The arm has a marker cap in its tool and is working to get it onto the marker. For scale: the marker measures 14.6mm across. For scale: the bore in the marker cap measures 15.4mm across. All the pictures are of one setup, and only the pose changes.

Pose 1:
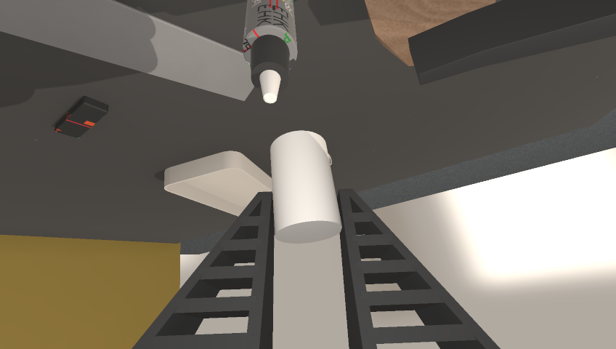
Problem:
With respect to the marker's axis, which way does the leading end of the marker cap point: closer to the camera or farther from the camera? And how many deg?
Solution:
1° closer
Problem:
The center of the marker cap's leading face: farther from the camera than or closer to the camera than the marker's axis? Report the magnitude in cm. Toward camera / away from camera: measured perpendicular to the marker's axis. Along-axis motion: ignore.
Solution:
0.8 cm farther
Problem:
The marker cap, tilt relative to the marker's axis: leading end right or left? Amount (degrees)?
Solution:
3° left

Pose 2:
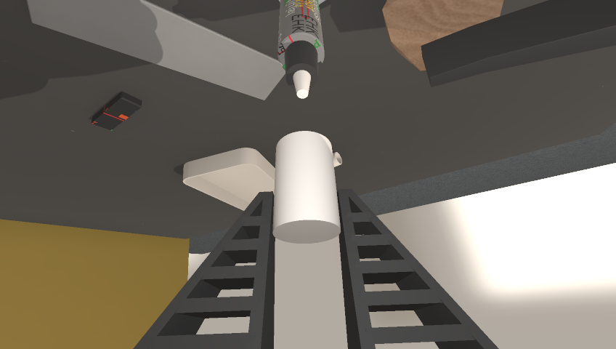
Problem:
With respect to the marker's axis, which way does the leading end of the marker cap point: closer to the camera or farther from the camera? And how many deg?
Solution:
0°
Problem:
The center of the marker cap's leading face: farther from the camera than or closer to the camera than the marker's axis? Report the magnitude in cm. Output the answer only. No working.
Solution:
0.0 cm
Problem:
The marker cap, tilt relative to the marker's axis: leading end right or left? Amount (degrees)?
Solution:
0°

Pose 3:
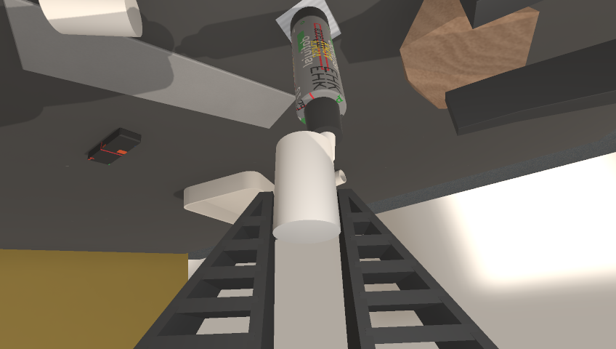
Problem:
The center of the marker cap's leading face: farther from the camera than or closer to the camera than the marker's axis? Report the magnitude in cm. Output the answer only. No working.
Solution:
0.8 cm closer
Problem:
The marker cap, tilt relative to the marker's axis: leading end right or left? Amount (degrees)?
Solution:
2° right

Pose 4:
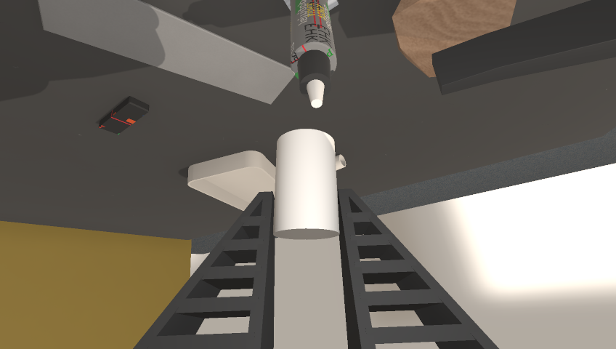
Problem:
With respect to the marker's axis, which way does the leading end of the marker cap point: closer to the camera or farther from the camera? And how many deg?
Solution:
10° closer
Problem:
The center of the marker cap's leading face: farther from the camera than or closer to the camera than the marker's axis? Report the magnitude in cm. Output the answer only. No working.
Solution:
0.6 cm closer
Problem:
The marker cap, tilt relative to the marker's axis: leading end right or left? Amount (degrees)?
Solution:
2° right

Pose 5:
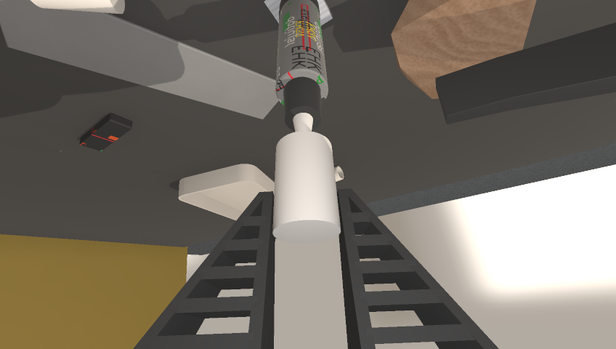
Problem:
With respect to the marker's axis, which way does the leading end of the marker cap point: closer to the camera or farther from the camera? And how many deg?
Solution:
0°
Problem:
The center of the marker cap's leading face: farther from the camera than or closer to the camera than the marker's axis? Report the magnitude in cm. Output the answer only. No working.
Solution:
0.0 cm
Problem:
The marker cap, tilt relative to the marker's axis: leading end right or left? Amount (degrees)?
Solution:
0°

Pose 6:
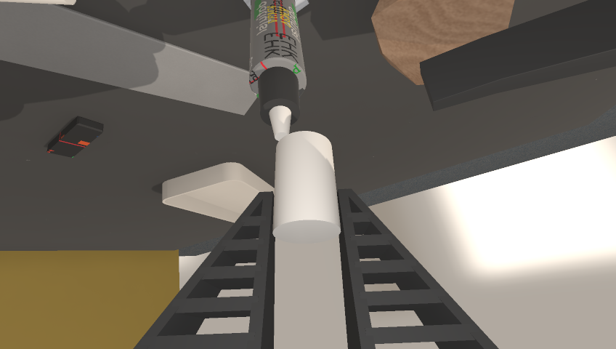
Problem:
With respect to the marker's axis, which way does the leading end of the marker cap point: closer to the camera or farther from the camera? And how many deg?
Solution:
1° farther
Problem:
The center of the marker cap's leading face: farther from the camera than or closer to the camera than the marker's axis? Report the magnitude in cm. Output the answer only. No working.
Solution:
0.6 cm farther
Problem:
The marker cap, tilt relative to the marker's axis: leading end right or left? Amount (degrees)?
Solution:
4° right

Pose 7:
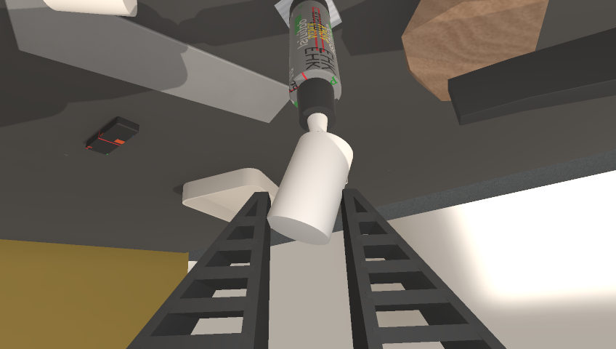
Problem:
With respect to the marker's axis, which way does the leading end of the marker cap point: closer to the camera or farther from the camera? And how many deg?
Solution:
2° closer
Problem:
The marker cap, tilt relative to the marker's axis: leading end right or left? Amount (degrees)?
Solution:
20° right

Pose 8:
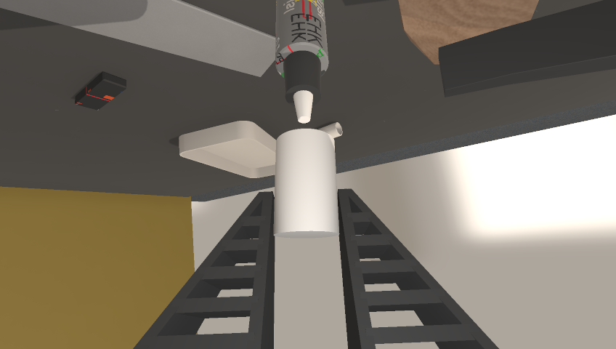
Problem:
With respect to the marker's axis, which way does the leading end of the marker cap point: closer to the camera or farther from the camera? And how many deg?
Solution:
2° closer
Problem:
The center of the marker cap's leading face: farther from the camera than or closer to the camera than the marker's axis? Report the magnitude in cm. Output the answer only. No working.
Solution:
0.5 cm closer
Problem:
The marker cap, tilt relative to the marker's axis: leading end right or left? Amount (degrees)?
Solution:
1° right
